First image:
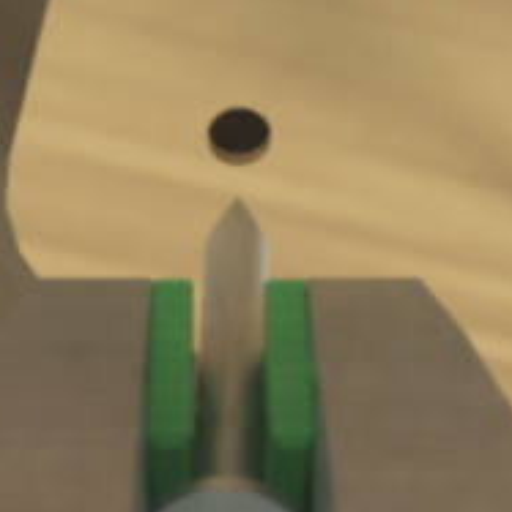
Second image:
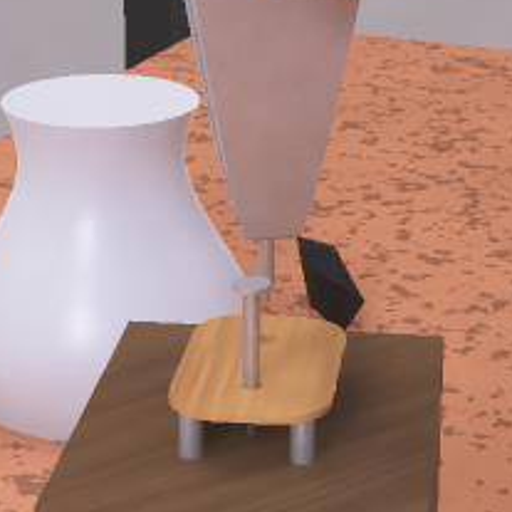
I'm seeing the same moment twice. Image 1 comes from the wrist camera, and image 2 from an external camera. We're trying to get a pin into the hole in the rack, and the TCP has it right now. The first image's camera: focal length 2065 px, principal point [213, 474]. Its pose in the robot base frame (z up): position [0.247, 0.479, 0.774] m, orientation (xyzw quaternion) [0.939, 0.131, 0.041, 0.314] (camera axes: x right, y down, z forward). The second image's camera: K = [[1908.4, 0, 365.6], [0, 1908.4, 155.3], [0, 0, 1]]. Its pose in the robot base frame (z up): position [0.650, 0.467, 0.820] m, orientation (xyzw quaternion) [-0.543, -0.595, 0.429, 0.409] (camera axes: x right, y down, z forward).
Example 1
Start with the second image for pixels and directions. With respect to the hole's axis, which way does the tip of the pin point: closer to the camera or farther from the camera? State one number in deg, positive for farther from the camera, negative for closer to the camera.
-1
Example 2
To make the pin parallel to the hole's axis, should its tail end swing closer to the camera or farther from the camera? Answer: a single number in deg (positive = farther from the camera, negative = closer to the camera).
-1
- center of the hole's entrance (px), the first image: [239, 136]
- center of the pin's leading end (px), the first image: [237, 201]
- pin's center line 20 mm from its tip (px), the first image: [231, 386]
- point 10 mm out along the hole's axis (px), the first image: [240, 215]
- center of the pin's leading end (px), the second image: [265, 304]
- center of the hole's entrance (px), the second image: [266, 338]
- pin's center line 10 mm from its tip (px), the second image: [266, 261]
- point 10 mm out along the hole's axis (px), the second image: [266, 296]
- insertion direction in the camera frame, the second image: [-0.02, 0.95, 0.30]
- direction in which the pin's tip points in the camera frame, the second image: [-0.02, 0.96, 0.28]
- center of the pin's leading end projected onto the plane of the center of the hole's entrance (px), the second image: [265, 338]
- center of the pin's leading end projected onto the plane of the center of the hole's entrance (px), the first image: [237, 139]
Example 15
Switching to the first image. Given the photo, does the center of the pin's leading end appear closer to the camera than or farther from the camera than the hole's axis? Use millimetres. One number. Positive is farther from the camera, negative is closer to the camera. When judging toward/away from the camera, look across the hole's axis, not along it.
0
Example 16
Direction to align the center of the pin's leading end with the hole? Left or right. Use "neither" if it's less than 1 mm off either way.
neither
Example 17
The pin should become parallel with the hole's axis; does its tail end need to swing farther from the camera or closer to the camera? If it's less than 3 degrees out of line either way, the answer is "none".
none
